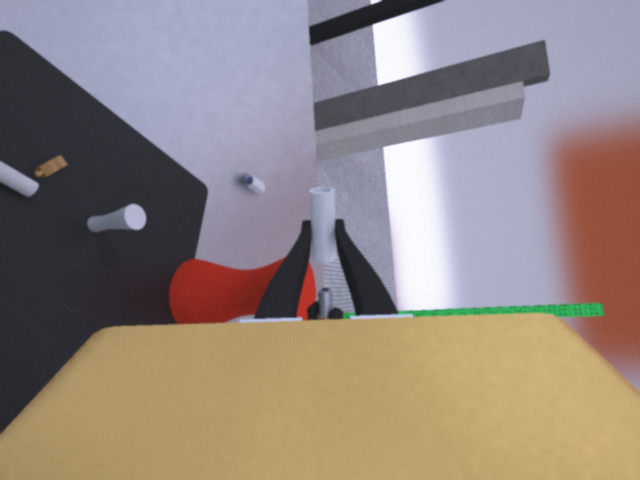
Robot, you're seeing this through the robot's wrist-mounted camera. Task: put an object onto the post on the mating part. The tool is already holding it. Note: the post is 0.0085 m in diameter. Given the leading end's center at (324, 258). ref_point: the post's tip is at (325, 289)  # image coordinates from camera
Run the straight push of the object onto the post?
Yes. It's lined up and straight, so push it straight on.
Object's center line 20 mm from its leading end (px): (322, 222)
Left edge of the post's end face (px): (319, 289)
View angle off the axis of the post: 61°
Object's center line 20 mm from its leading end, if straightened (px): (322, 222)
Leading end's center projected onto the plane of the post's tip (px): (325, 289)
